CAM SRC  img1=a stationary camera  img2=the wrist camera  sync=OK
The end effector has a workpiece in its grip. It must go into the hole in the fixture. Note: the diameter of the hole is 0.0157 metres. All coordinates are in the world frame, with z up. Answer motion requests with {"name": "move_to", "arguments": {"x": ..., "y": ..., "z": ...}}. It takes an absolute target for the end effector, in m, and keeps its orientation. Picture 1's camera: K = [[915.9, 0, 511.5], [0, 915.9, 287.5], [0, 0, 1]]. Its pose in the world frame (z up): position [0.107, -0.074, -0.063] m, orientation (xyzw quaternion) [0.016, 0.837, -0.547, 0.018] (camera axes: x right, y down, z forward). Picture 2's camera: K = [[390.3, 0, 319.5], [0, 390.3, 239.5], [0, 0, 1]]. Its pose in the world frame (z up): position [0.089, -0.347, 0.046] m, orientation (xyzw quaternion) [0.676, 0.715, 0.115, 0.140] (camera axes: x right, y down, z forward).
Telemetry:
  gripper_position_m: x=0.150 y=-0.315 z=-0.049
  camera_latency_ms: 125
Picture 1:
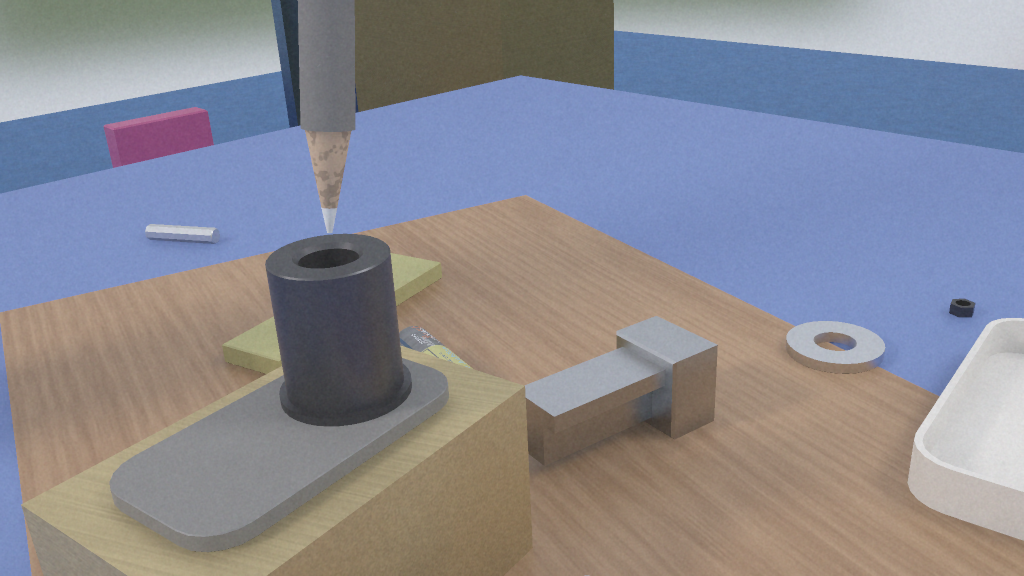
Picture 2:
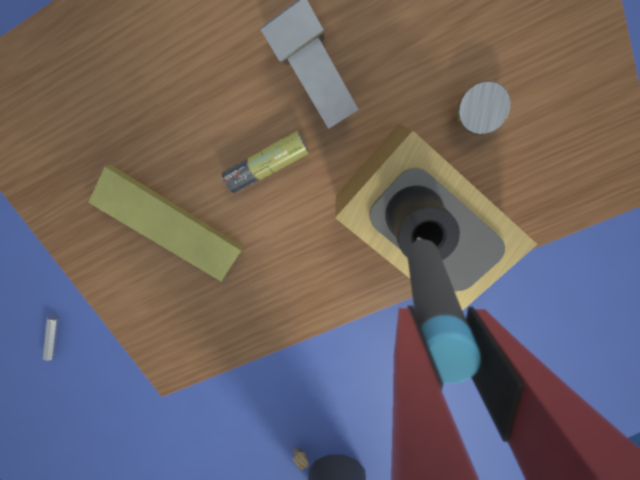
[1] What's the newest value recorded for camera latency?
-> 125 ms
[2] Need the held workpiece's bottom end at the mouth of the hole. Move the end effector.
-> {"name": "move_to", "arguments": {"x": 0.150, "y": -0.309, "z": -0.053}}
